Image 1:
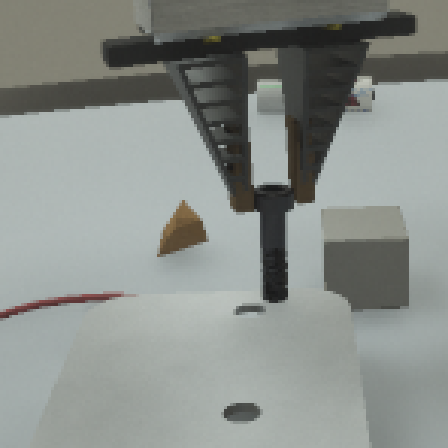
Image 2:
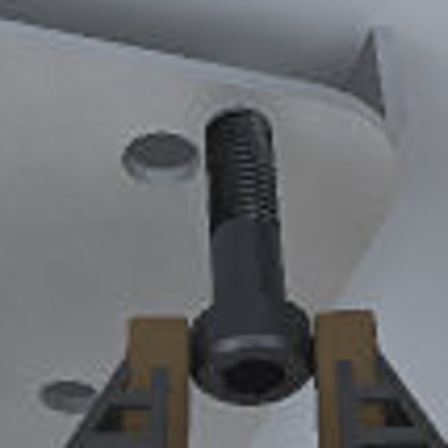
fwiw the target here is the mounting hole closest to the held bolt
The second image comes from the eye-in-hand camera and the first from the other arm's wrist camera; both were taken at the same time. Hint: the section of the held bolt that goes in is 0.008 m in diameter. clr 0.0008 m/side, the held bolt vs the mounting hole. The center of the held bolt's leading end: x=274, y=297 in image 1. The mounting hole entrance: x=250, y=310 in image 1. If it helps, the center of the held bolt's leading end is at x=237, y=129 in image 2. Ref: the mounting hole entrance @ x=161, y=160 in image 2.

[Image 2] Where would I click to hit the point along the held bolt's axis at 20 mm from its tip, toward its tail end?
x=246, y=261
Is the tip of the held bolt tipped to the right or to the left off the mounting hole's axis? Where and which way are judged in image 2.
Left
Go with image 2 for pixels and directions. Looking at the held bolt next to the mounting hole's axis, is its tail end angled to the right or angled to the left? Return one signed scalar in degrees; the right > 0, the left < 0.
2.0
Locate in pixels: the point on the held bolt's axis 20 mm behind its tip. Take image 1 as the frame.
x=273, y=236
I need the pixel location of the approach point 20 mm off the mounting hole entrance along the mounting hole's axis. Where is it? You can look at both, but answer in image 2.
x=155, y=291
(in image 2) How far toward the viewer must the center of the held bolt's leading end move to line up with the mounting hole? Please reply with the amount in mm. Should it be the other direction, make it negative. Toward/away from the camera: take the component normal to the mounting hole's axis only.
-6
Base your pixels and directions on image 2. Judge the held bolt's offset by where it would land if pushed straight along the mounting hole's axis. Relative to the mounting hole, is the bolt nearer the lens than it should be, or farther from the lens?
Nearer
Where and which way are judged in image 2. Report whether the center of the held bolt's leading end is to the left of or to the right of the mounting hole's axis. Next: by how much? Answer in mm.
9 mm right
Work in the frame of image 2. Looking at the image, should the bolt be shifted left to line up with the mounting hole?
Yes
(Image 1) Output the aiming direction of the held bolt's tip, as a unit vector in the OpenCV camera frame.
[0.03, 0.93, 0.36]
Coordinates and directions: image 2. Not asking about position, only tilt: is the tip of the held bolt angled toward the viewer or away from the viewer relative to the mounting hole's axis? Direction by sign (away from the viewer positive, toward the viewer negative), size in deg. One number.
0.3
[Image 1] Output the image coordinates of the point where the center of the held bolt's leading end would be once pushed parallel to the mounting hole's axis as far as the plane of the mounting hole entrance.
x=274, y=298
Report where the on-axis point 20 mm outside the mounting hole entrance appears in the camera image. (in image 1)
x=245, y=248
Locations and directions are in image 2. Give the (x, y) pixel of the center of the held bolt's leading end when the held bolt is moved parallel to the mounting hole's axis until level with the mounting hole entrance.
x=237, y=127
